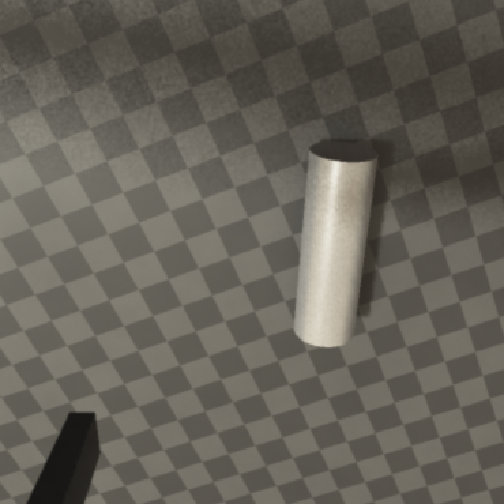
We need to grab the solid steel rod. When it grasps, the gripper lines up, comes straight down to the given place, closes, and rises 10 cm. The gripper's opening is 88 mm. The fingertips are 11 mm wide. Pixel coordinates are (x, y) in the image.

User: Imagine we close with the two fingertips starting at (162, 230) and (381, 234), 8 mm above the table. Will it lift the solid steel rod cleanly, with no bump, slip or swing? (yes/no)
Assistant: yes
